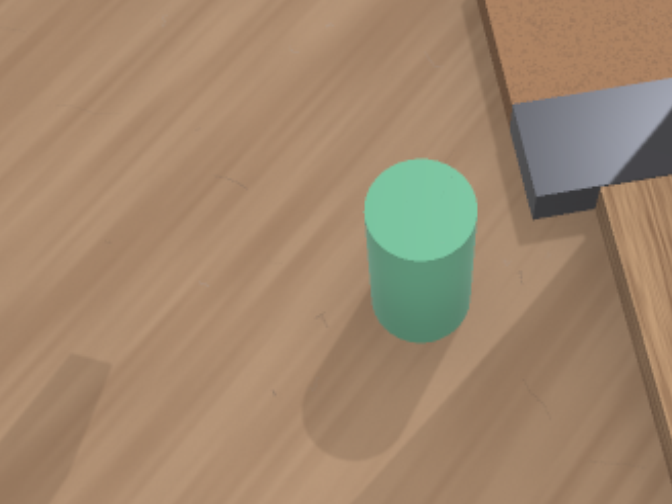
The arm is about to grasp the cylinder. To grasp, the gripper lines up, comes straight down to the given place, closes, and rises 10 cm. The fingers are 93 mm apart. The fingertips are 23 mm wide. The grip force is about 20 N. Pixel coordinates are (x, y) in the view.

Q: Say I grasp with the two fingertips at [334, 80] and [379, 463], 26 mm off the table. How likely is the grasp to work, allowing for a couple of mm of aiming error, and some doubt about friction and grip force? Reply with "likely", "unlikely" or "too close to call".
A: too close to call
